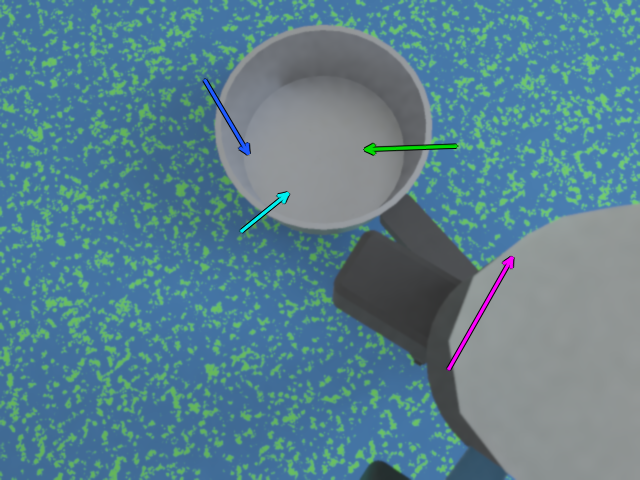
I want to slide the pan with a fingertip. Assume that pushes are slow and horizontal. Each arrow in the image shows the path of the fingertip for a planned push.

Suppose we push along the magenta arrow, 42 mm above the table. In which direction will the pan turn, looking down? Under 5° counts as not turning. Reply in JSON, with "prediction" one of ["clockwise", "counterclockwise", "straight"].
{"prediction": "counterclockwise"}
